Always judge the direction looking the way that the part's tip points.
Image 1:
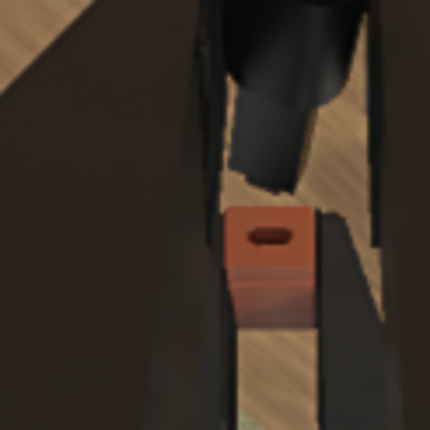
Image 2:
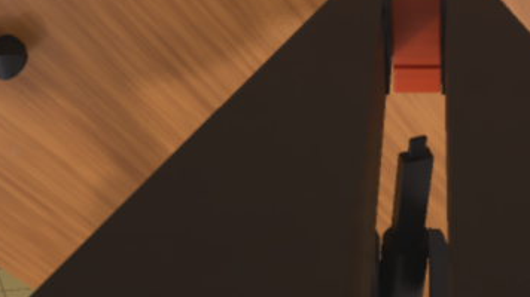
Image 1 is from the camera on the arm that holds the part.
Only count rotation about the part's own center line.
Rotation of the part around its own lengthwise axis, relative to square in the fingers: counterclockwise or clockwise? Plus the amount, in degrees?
23° clockwise

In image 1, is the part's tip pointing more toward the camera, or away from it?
away

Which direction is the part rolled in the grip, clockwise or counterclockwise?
clockwise
